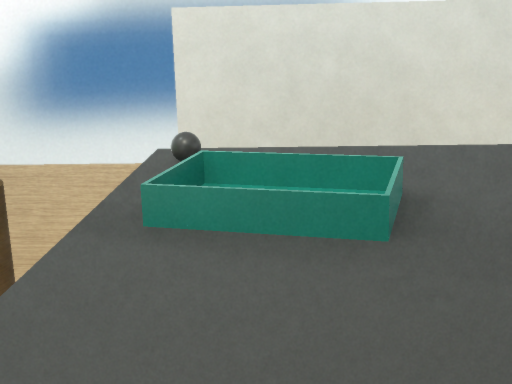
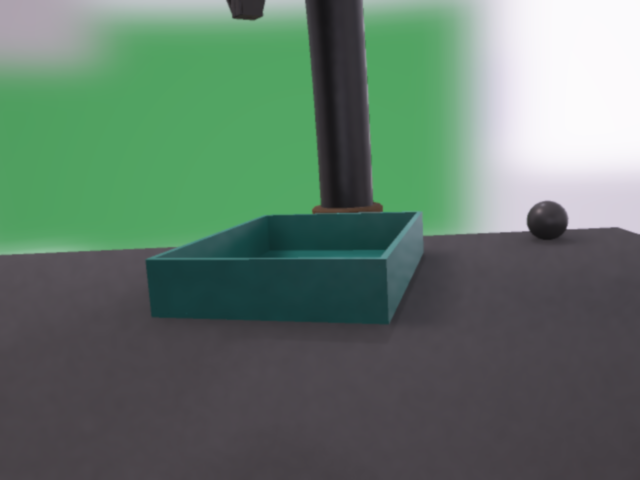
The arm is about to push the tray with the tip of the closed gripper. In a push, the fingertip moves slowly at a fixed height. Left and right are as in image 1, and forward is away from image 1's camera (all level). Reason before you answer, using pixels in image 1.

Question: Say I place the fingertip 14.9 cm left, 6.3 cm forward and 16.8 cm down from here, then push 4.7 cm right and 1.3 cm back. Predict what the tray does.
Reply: Center of mass: (281, 197)
Path: (156, 190) to (204, 192)
Looking along the push, its line passes 0.1 cm left of the center of mass.
That leaves almost no lever to turn it.
Answer: It slides along with almost no turn.
